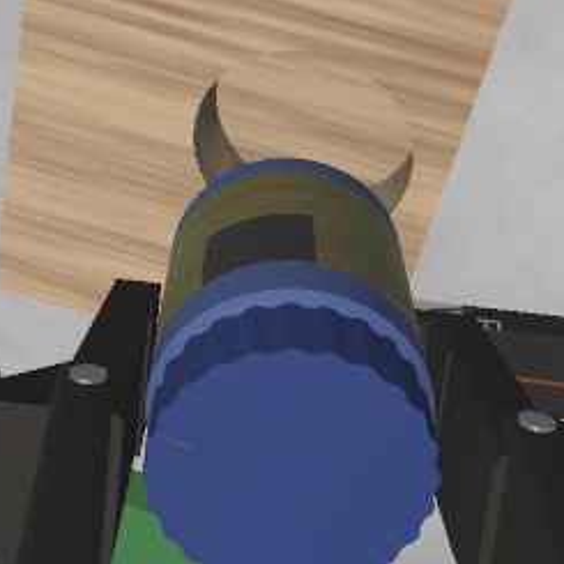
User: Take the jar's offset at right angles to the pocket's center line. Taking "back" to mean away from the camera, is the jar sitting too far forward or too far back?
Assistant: too far back
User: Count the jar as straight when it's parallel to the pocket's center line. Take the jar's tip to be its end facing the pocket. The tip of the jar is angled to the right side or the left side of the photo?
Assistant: It is angled to the left side.
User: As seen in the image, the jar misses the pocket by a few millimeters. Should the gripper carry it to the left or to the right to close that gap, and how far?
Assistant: To the left, 4 mm
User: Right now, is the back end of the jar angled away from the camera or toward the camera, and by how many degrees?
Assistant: Toward the camera, 11 degrees
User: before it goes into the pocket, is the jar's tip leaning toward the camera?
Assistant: no
